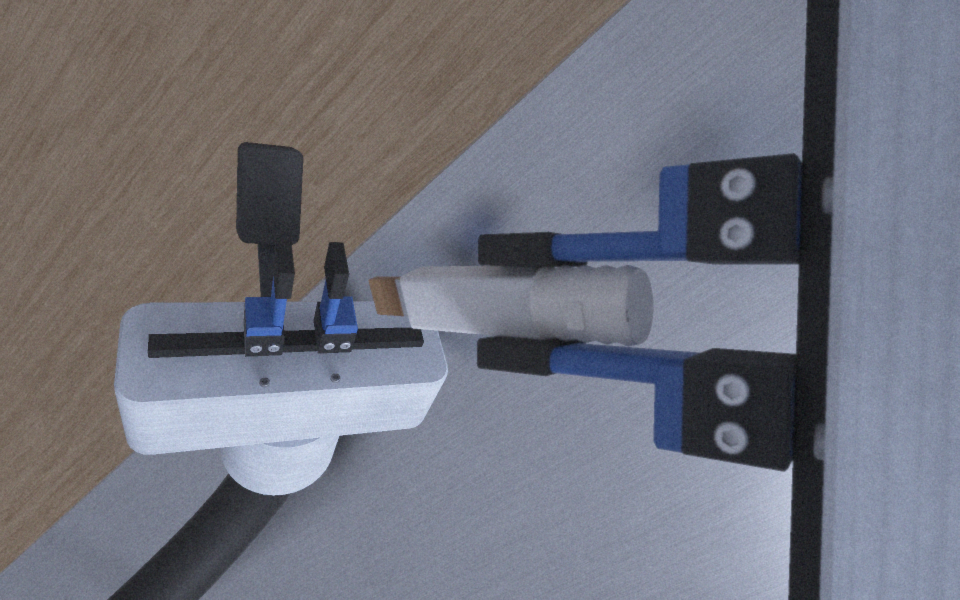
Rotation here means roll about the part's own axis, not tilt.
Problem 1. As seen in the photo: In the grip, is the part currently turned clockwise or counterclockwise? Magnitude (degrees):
19 degrees counterclockwise

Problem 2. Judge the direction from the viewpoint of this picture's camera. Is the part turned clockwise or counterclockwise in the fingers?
counterclockwise
